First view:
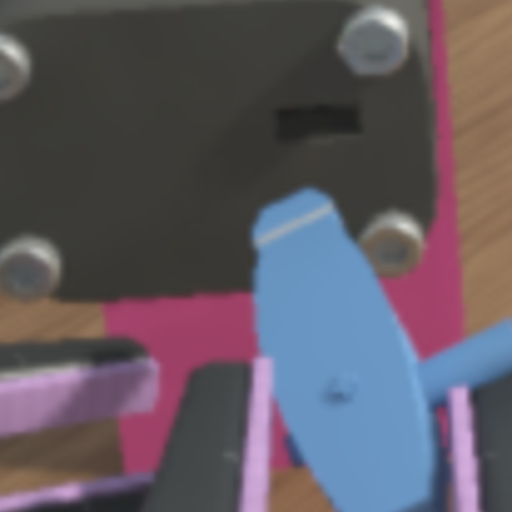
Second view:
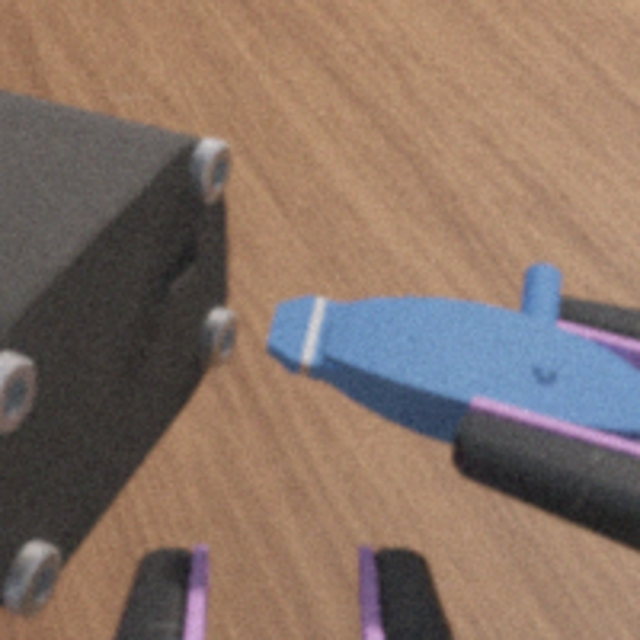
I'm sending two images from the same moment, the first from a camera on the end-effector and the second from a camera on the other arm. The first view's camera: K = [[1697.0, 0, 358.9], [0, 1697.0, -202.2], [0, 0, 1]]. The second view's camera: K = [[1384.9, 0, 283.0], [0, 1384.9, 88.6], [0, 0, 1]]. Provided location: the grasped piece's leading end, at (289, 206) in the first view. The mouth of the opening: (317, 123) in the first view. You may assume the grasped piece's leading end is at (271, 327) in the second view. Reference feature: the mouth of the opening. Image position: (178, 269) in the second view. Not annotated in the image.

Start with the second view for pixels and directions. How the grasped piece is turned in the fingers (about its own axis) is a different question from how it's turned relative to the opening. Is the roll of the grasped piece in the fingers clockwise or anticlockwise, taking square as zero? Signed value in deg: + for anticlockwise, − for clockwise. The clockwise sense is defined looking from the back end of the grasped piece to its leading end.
20
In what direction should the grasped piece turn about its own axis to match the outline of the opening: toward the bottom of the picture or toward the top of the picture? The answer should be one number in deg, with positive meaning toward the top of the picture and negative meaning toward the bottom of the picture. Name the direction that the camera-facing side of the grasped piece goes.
17
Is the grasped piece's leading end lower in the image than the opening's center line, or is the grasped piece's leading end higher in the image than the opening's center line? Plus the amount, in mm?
Lower, 3.0 mm
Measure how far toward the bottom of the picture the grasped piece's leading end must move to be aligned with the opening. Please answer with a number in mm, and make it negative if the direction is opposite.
-3.0
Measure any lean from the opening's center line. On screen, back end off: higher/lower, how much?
Higher, 2°
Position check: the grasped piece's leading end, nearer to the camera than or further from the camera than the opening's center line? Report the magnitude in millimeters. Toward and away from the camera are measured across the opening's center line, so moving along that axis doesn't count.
Nearer, 0.7 mm
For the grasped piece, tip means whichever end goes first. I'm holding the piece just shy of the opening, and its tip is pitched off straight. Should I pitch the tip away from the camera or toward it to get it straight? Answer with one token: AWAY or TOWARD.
AWAY
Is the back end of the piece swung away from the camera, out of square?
Yes
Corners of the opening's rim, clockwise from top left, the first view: (274, 110), (357, 104), (360, 136), (277, 142)
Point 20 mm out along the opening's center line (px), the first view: (312, 233)
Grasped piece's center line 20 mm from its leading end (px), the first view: (342, 359)
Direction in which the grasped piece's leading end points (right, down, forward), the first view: [-0.26, -0.43, 0.86]
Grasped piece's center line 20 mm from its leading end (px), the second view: (464, 373)
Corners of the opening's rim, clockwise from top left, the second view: (196, 234), (198, 261), (159, 306), (157, 278)
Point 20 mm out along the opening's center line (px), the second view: (352, 319)
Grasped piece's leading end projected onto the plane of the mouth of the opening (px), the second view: (167, 297)
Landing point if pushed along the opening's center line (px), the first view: (293, 141)
